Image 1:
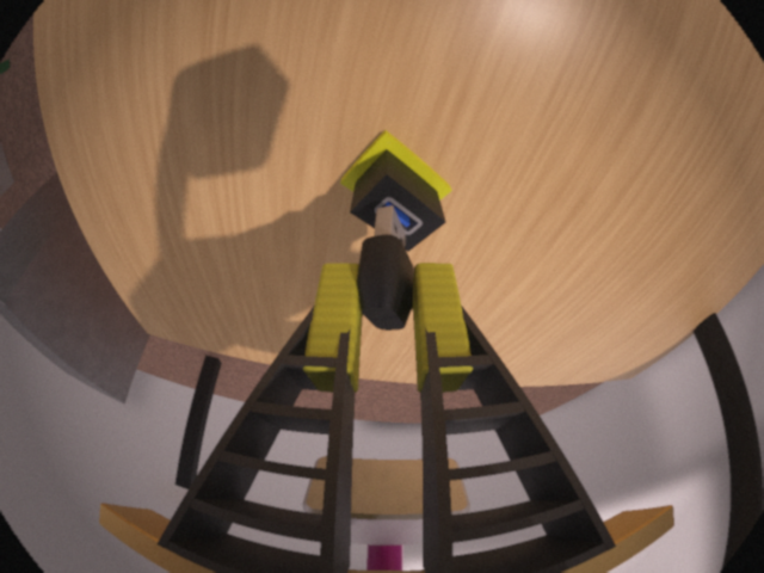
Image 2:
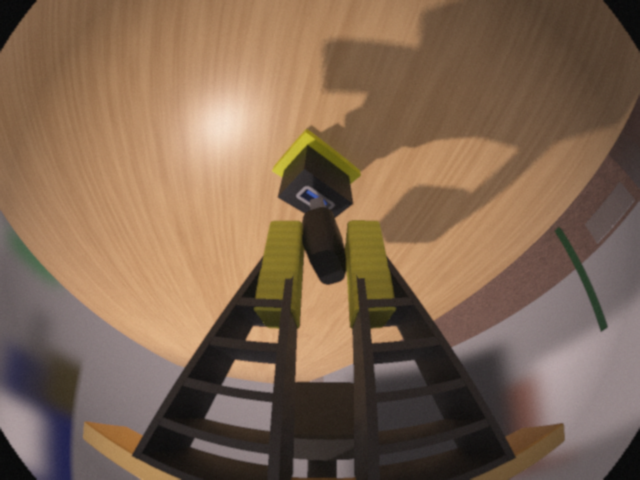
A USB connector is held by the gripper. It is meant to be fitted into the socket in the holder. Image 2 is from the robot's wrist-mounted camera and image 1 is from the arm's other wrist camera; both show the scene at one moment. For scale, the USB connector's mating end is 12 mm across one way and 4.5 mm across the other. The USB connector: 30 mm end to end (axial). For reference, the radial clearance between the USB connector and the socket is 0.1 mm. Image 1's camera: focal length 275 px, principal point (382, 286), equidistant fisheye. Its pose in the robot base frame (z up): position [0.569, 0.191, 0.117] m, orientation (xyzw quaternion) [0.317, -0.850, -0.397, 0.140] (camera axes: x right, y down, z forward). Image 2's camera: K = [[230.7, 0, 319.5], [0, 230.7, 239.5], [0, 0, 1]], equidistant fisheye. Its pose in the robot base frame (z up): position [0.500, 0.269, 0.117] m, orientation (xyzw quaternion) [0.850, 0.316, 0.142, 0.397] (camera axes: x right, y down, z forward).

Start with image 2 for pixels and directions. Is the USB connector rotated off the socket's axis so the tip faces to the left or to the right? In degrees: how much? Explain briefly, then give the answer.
Tip at (321, 211)
20 mm back along its center line: (325, 245)
If it were straight, that would be at (320, 254)
The difference has a component of 3.9 px to the right
At about 3.26 px/mm, that's 3.9 / 3.26 = 1.2 mm
Its back end leans asin(1.2 / 20) = 3° that way, so its tip points to the left
=> left, 3°
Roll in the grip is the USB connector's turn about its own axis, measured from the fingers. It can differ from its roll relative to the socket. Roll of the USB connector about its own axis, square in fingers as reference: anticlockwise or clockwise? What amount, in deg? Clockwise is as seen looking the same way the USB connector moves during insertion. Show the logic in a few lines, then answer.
Across its tip, its midline runs from (315, 213) to (327, 209)
Square in the fingers, that would run from (315, 211) to (327, 210)
So it's rolled about 19° anticlockwise
=> anticlockwise, 19°
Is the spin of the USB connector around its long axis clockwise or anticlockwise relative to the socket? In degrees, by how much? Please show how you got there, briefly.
Across its tip, its midline runs from (315, 213) to (327, 209)
Matched to the socket, that would run from (317, 215) to (325, 206)
So it's rolled about 30° clockwise
=> clockwise, 30°
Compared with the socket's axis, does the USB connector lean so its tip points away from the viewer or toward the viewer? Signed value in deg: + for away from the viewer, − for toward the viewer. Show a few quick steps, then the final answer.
If it were straight, the USB connector would be seen about 43° from end-on
It's seen about 31° from end-on
Its back end leans 43 - 31 = 12° toward the viewer, so its tip points away from the viewer
=> 12
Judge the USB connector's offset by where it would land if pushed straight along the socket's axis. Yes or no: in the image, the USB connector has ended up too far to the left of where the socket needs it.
No
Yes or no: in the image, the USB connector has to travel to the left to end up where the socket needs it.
Yes
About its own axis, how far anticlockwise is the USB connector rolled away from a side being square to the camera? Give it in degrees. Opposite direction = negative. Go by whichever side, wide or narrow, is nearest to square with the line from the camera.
14
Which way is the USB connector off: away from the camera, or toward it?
away
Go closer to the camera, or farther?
Closer.
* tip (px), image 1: (392, 221)
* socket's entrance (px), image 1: (398, 216)
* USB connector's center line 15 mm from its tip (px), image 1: (388, 265)
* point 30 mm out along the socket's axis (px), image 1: (403, 296)
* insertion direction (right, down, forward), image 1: [0.01, -0.76, 0.65]
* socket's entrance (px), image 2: (315, 200)
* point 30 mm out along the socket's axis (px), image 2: (313, 267)
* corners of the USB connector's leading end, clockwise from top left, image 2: (309, 199), (321, 195), (332, 221), (321, 225)
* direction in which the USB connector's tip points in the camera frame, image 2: [-0.05, -0.62, 0.78]
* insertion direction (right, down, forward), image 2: [0.01, -0.76, 0.64]
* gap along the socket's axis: 4.3 mm
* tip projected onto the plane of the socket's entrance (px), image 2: (321, 203)
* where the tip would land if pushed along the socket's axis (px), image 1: (391, 212)
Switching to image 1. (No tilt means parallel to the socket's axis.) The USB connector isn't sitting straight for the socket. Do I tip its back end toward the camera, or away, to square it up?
Toward
